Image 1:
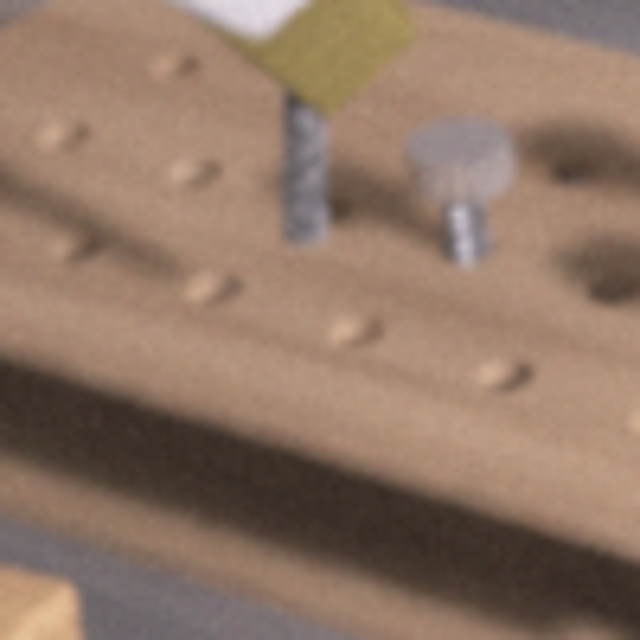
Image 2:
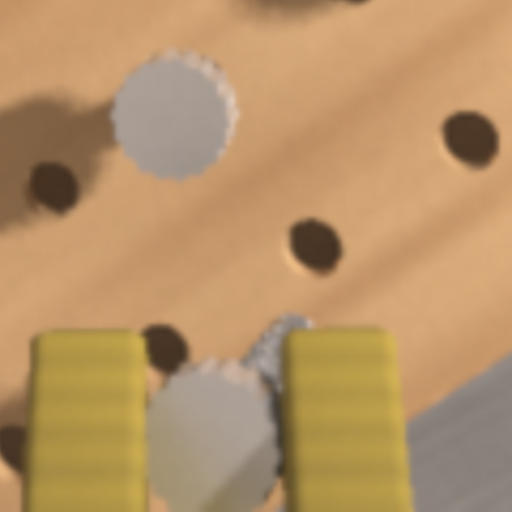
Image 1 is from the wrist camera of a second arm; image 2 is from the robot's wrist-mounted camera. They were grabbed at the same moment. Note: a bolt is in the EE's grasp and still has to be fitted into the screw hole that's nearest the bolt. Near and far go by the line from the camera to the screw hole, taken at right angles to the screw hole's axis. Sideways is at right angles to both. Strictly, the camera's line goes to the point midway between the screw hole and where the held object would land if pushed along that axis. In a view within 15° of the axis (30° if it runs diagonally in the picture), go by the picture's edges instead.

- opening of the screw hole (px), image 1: (356,331)
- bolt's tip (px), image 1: (304,238)
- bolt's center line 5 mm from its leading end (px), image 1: (304,166)
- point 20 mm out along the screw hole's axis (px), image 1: (327,55)
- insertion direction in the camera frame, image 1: [0.06, 0.94, 0.35]
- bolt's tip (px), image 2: (293,338)
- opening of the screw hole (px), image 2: (312,248)
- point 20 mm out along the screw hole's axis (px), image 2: (256,375)
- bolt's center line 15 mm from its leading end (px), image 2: (234,414)
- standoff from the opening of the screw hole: 7.5 mm
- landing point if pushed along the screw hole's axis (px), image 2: (312,293)
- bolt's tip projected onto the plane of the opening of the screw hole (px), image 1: (315,340)
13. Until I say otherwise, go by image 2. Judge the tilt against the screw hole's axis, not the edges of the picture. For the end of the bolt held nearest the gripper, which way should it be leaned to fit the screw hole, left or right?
right
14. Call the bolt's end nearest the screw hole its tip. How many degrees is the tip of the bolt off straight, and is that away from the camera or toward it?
5°, away from the camera
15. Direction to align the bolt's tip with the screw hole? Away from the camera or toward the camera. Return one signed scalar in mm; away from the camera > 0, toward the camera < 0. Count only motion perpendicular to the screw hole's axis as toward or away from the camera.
-2.5
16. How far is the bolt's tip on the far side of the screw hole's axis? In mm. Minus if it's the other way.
2.5
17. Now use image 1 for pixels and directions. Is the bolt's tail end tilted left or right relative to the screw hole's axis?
right
